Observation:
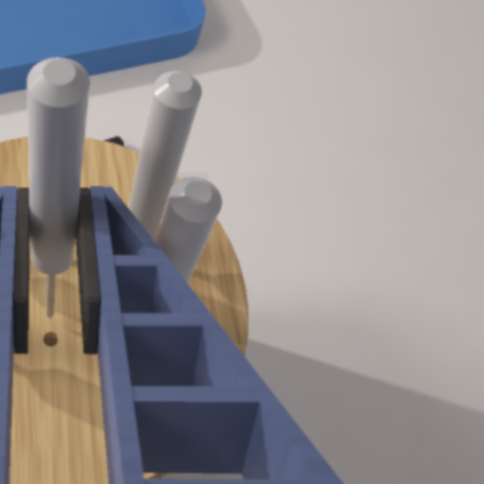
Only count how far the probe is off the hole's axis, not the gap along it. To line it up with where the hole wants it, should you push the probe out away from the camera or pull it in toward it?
Pull in
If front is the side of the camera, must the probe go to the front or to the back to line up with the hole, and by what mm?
To the front, 4.2 mm.
